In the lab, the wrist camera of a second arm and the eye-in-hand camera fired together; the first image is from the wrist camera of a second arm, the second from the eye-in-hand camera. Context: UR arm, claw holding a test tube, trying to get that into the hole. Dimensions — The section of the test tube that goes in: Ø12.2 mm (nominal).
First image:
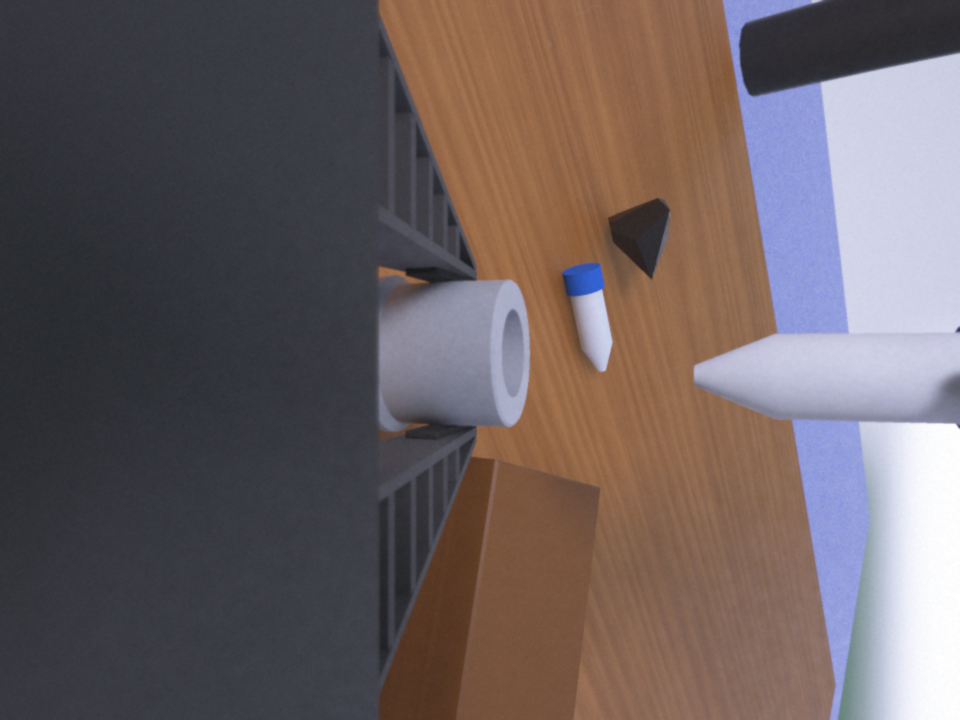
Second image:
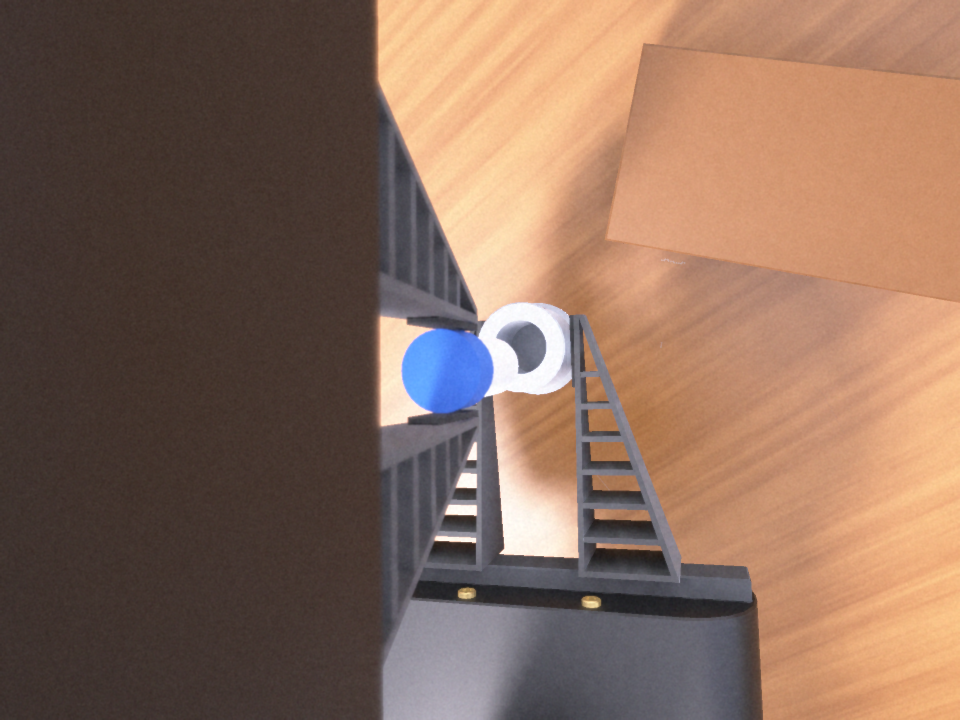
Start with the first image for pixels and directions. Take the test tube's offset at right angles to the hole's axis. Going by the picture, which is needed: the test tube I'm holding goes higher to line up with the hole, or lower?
higher

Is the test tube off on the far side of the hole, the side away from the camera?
No
